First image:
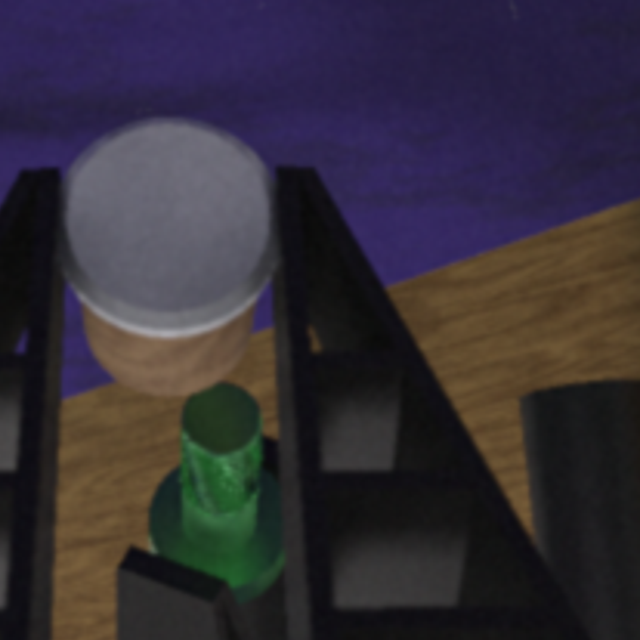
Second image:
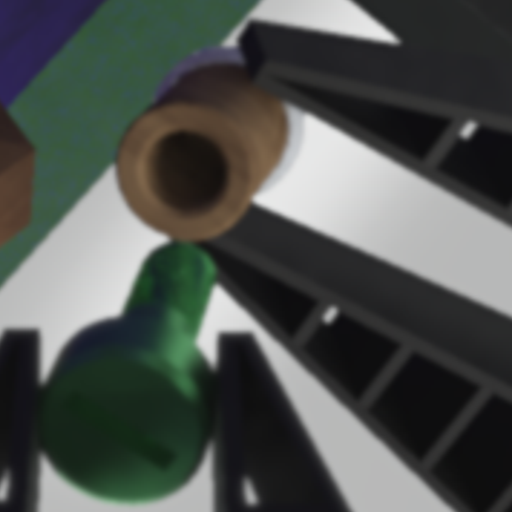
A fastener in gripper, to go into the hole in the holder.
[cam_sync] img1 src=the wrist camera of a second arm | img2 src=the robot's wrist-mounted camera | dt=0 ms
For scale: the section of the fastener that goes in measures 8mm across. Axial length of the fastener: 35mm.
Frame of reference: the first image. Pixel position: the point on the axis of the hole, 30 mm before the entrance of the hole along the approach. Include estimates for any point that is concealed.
(168, 410)
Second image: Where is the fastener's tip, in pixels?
(177, 275)
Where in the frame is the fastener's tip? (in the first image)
(221, 418)
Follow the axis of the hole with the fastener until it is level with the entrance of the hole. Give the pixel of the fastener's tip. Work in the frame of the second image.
(204, 240)
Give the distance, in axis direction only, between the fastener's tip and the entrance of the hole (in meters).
0.0124
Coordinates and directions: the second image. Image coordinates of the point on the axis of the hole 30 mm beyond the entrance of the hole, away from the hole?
(109, 255)
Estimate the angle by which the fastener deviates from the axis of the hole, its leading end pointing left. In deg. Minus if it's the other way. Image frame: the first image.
1
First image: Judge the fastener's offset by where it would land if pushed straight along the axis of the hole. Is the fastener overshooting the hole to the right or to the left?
right
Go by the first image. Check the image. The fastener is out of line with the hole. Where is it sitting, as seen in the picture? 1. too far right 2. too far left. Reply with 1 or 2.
1
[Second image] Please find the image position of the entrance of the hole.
(183, 172)
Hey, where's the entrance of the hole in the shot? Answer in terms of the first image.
(168, 316)
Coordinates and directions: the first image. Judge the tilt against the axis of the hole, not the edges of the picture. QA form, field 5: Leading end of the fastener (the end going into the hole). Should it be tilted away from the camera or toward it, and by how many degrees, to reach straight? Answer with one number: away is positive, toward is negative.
-7°
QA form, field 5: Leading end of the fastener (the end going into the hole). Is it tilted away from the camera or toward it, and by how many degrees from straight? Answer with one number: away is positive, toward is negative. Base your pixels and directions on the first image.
7°
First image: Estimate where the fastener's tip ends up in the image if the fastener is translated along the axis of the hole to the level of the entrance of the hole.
(225, 379)
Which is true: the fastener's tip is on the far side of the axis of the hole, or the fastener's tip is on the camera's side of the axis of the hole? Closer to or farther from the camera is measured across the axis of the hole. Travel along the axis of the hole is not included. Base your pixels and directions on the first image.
Camera's side
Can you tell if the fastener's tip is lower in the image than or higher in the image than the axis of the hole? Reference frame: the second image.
Lower
